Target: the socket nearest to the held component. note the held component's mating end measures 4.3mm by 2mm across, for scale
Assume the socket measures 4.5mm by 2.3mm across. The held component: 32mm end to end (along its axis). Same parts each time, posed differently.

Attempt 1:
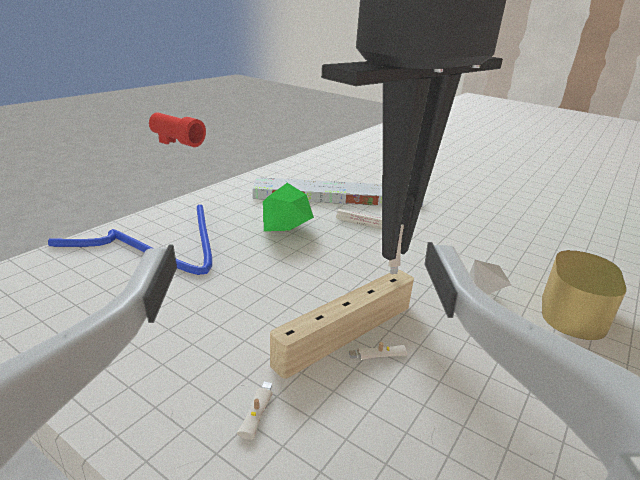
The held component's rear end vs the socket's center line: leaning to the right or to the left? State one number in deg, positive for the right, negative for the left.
-4
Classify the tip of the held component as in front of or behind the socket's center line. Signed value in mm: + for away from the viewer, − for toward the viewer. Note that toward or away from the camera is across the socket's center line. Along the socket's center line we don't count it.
2.5
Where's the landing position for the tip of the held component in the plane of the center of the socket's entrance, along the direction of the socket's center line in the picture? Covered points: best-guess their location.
[393, 278]

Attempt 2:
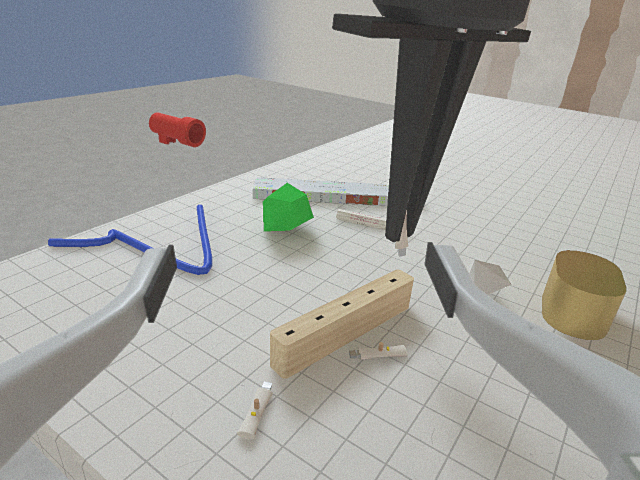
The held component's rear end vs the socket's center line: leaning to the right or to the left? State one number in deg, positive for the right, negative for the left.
-10
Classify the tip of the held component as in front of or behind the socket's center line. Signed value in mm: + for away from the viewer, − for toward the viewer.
-6.3
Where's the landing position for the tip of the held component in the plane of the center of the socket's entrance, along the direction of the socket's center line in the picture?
[396, 286]

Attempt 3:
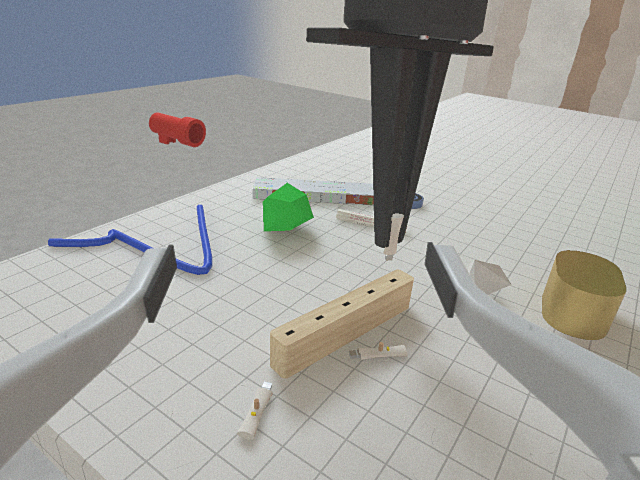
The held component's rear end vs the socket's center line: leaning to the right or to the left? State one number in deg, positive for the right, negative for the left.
2
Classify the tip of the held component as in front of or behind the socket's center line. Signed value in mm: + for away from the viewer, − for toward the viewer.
1.0
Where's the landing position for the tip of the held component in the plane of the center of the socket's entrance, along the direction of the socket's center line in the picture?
[385, 278]

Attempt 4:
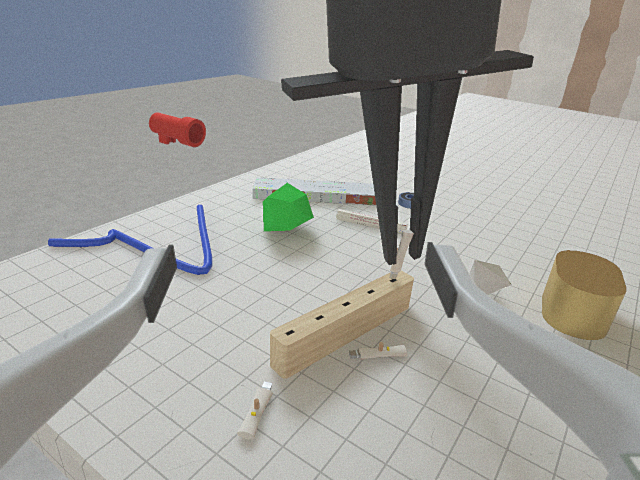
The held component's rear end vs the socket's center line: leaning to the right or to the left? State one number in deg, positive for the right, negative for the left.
9
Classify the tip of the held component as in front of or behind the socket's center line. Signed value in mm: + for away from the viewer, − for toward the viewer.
-1.0
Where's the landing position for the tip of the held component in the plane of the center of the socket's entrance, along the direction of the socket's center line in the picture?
[392, 281]

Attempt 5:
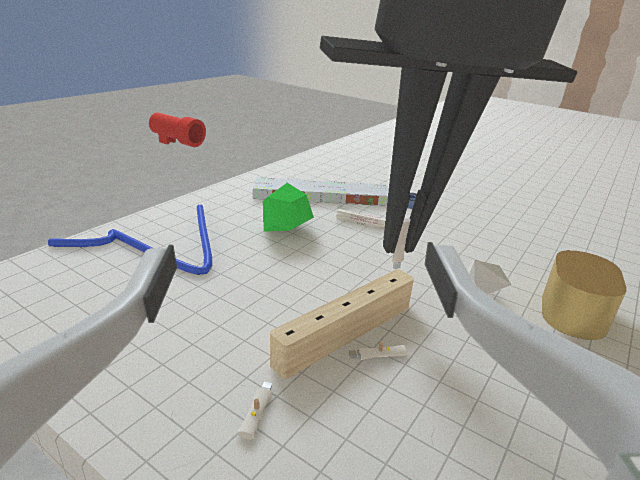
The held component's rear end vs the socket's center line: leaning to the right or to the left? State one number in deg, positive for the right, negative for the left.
0
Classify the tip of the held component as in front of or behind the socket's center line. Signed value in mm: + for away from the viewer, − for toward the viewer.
-1.4
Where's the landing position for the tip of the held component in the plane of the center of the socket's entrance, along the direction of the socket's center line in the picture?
[394, 281]
